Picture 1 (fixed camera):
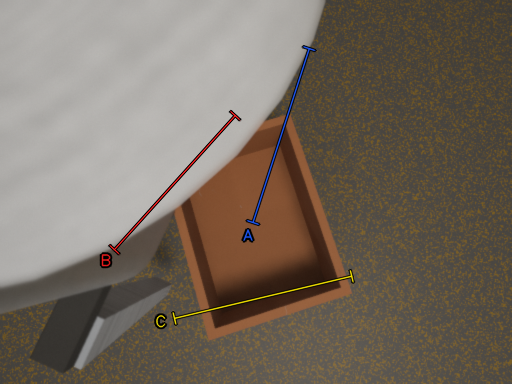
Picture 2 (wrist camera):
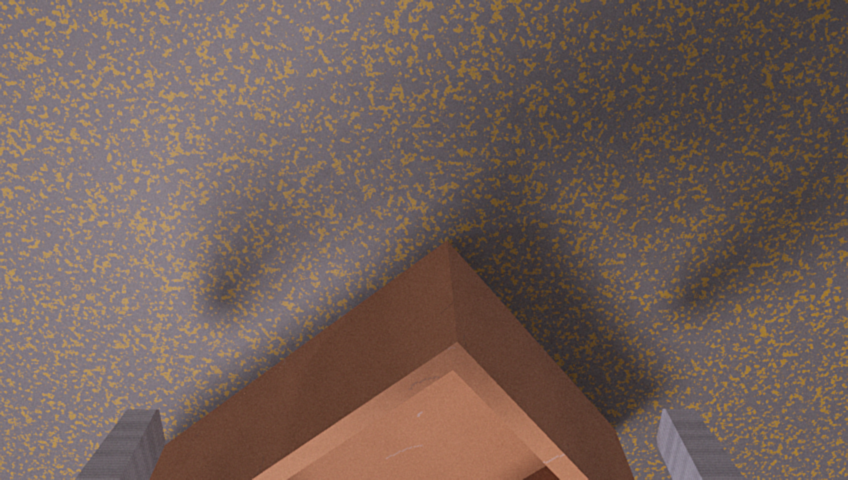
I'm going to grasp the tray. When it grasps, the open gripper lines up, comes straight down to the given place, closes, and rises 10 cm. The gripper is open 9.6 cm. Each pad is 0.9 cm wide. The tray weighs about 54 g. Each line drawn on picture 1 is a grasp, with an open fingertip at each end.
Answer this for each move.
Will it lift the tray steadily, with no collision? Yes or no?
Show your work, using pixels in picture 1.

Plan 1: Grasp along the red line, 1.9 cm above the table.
Open fingertips: (114, 249) and (235, 115)
Way in: clear.
The fingers overlap it by 1.9 cm from their tips.
They meet a corner or a slope.
That's too steep for friction to hold.
Answer: No
